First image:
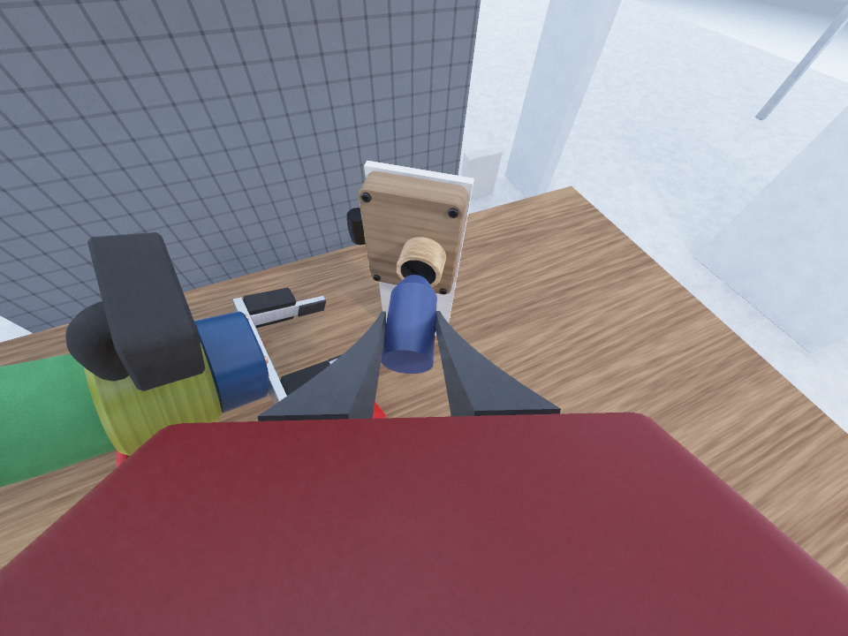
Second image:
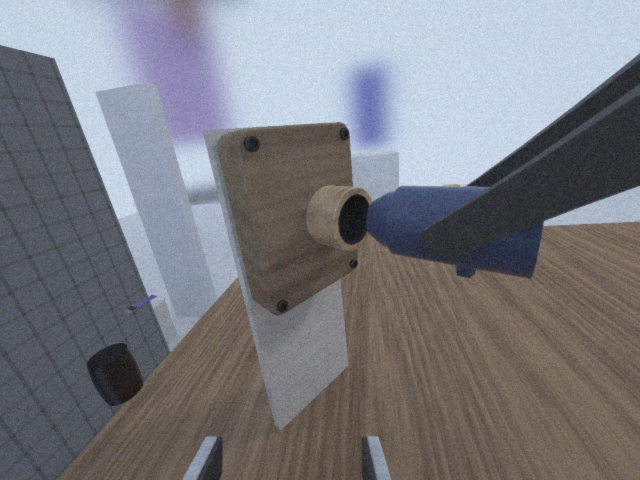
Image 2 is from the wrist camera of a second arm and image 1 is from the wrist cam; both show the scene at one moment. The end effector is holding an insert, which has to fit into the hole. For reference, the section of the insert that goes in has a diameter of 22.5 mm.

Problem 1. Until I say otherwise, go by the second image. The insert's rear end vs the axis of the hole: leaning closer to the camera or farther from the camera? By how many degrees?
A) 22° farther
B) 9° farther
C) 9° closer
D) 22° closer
B

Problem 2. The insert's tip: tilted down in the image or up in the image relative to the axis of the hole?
down

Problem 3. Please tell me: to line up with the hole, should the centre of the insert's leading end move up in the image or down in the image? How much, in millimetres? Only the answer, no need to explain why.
down, 2.2 mm

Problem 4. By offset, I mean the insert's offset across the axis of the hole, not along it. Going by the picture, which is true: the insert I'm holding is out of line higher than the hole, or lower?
higher
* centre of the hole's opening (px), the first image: (418, 273)
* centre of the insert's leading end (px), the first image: (415, 283)
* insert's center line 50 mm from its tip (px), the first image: (407, 358)
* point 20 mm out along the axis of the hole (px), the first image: (409, 298)
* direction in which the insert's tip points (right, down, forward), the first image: [0.07, -0.83, 0.55]
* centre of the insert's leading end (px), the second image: (374, 218)
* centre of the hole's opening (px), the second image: (355, 219)
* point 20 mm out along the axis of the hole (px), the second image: (395, 226)
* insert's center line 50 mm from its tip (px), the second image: (526, 232)
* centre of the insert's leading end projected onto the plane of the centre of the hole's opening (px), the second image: (356, 215)
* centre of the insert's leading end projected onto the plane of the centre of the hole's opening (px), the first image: (419, 271)

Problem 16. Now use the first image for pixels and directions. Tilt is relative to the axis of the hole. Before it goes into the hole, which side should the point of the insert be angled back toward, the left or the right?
It should be angled back toward the right.

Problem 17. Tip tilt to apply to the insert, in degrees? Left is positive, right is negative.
-9°
